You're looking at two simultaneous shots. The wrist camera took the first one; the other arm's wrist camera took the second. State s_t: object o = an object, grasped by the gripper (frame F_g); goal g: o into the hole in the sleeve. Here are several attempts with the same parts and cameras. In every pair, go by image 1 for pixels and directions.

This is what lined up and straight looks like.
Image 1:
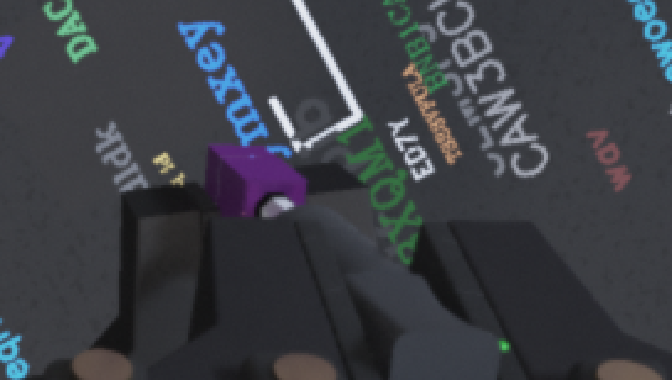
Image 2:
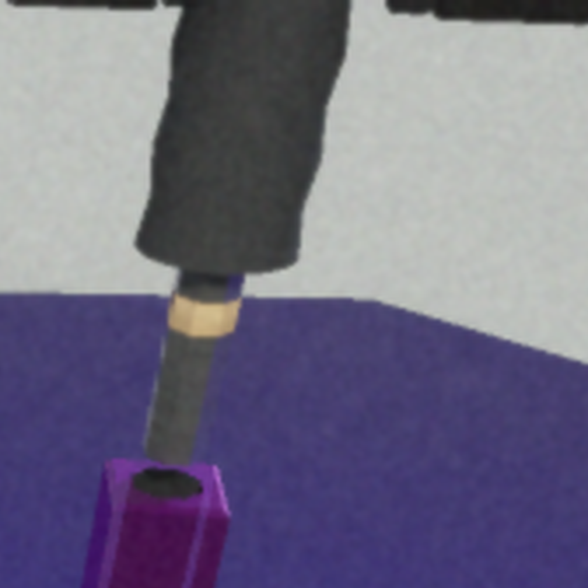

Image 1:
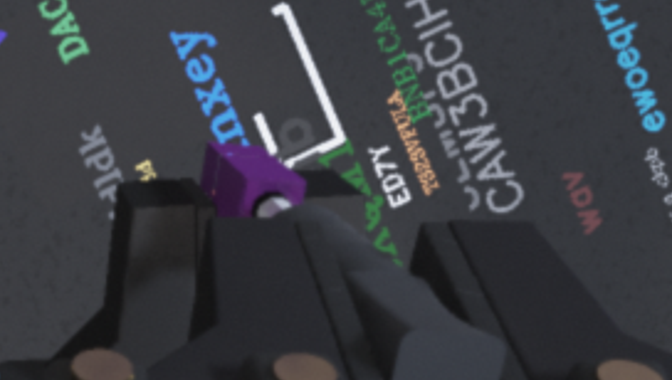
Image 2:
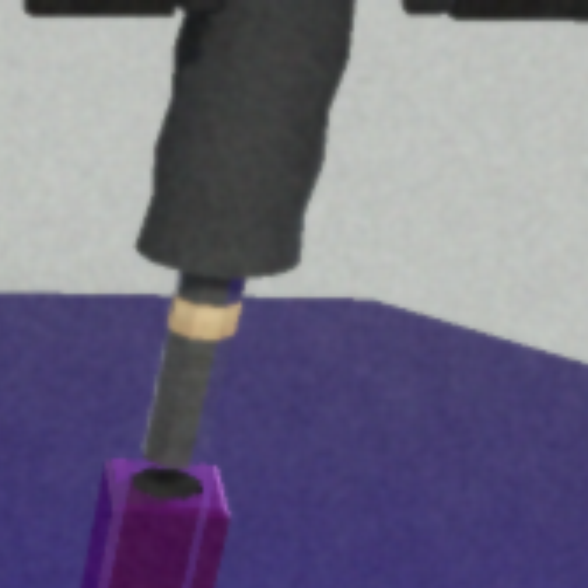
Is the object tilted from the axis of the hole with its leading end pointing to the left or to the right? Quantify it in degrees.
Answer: left, 0.5 degrees
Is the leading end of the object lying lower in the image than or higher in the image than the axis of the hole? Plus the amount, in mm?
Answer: lower, 0.1 mm

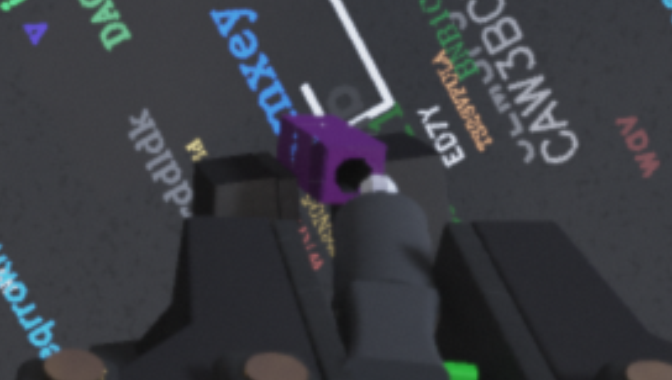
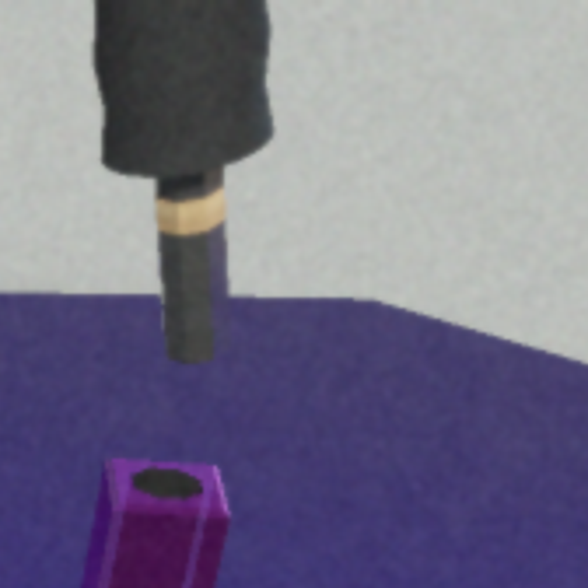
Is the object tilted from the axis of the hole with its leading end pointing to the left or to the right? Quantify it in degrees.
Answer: right, 14.0 degrees
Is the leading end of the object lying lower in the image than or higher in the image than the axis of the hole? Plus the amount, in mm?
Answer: 0.0 mm

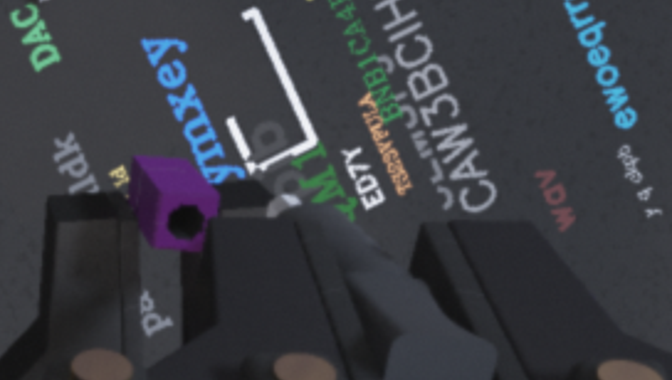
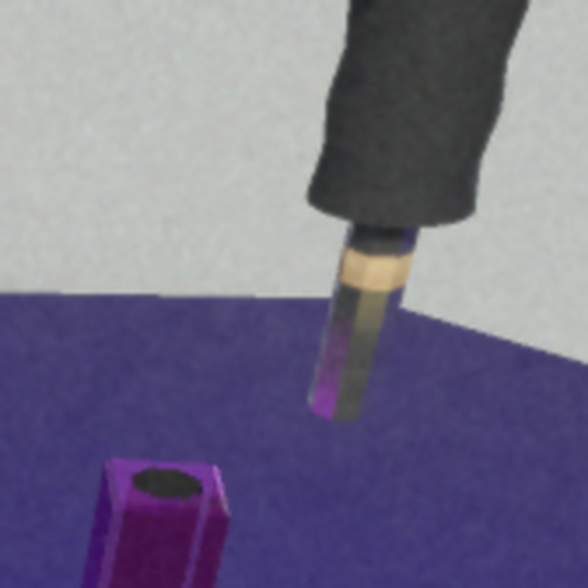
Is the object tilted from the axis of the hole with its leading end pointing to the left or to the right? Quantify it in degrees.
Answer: right, 1.1 degrees
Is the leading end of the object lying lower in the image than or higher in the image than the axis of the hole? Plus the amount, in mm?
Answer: higher, 2.5 mm

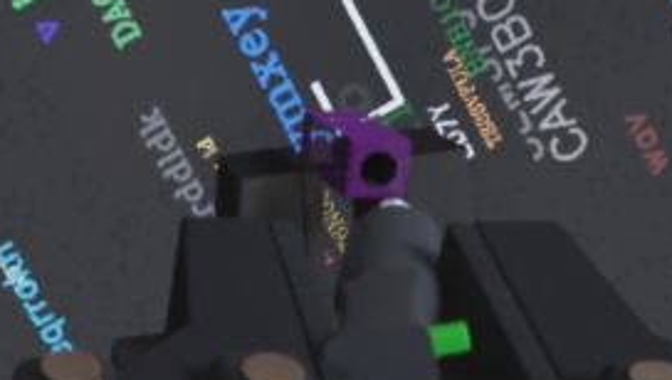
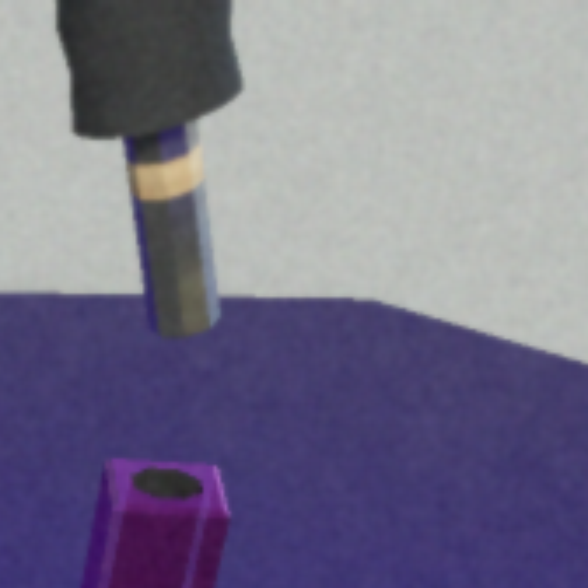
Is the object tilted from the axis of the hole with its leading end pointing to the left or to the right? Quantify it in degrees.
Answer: right, 17.1 degrees
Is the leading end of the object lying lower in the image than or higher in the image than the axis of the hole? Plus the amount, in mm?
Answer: lower, 3.0 mm
